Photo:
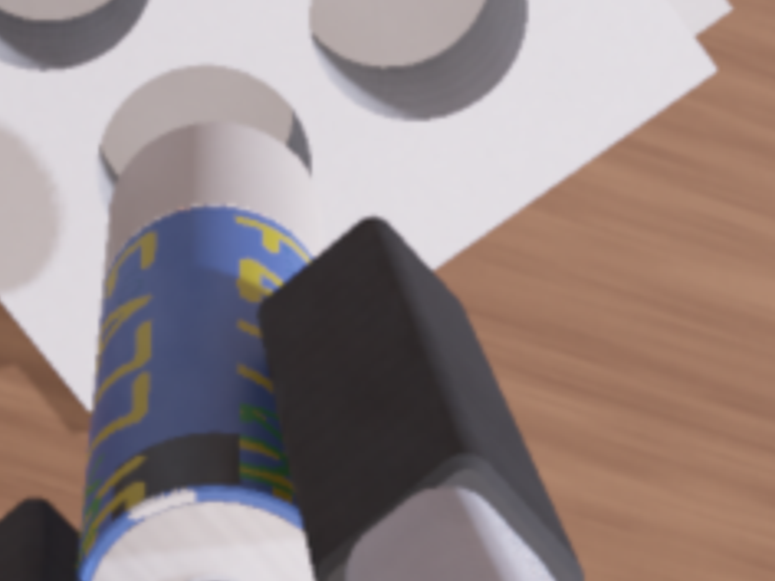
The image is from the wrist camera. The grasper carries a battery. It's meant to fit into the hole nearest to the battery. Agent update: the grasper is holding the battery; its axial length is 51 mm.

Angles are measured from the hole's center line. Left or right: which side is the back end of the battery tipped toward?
Left

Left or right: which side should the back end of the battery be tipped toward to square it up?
Right

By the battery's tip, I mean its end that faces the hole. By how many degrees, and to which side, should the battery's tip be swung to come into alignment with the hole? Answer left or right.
4 degrees, left

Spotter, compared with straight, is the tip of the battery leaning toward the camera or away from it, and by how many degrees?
Toward the camera, 7°

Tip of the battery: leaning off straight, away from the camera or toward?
Toward

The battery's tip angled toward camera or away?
toward
